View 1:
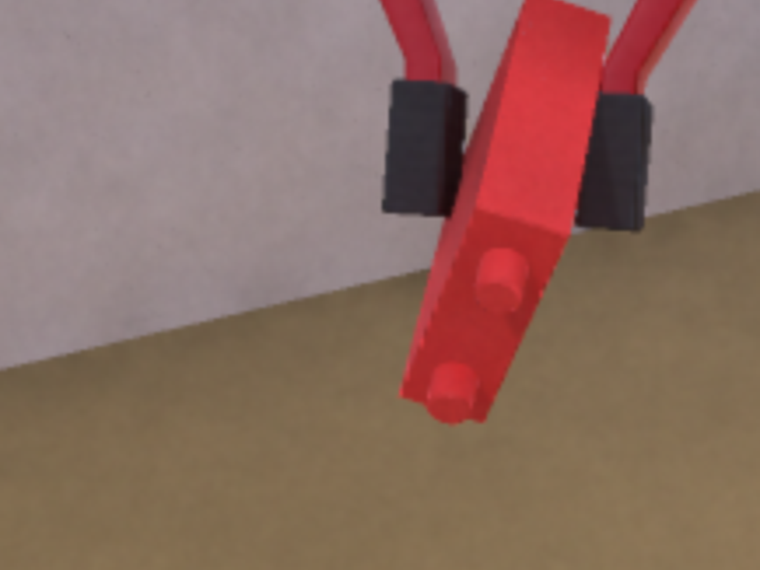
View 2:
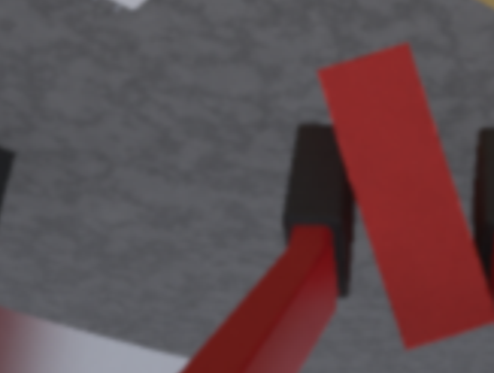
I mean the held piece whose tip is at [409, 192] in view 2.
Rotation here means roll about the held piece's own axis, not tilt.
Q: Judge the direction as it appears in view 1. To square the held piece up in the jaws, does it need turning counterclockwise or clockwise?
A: counterclockwise
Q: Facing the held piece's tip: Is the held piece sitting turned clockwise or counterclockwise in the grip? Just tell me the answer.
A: clockwise
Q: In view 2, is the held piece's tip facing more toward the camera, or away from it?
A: away
